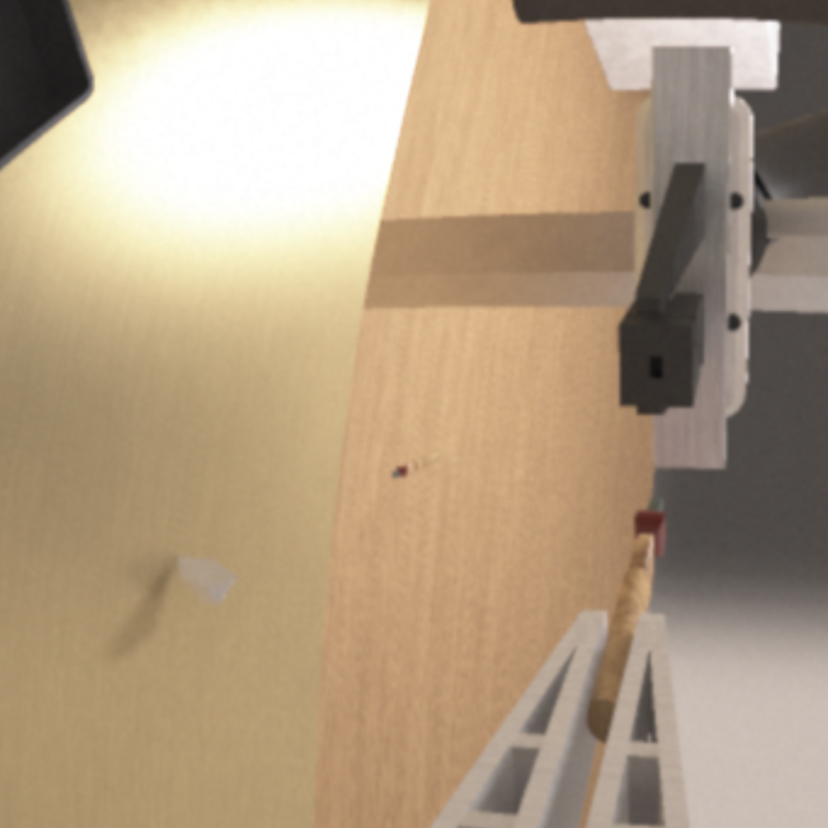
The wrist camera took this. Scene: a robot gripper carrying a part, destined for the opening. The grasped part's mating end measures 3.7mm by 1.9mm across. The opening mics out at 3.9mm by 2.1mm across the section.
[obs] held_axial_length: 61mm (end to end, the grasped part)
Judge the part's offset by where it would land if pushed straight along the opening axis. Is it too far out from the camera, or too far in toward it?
Too far out from the camera, 23.9 mm.

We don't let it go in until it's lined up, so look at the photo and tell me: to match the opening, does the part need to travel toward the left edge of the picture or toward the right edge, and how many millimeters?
Toward the left edge, 6.9 mm

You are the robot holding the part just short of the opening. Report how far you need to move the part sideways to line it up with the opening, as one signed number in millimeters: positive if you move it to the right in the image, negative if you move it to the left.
-6.9 mm

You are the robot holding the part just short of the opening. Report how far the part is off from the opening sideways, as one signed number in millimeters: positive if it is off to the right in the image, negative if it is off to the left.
+6.9 mm
